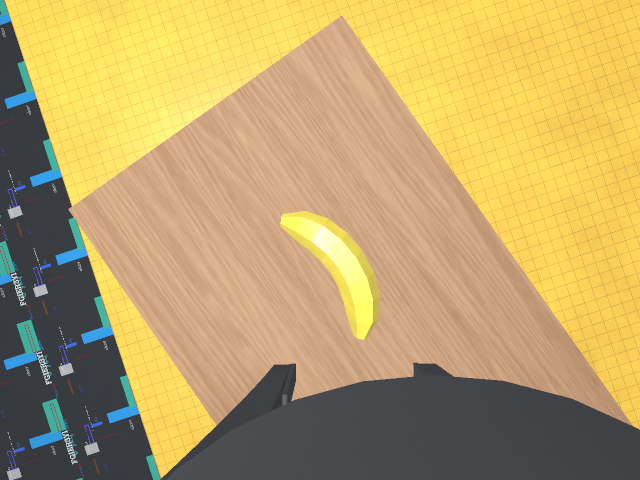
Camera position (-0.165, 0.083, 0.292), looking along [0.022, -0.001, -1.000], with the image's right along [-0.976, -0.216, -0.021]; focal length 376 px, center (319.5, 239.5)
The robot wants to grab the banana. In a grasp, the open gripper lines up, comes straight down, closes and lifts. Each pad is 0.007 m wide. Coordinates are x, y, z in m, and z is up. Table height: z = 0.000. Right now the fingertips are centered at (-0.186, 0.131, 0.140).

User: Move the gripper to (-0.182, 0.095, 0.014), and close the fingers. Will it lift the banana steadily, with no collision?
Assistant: No

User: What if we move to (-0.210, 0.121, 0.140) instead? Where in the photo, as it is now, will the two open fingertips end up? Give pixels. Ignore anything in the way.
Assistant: (357, 360) and (475, 359)

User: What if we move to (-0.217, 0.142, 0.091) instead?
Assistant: (354, 371) and (443, 371)

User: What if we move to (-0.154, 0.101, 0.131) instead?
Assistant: (238, 278) and (348, 276)

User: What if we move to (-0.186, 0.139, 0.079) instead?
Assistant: (302, 347) and (385, 346)

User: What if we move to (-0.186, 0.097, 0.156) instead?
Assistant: (312, 295) and (443, 294)

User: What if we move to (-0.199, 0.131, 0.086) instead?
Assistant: (326, 342) and (412, 342)

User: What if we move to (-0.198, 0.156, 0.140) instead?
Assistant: (310, 438) and (427, 438)
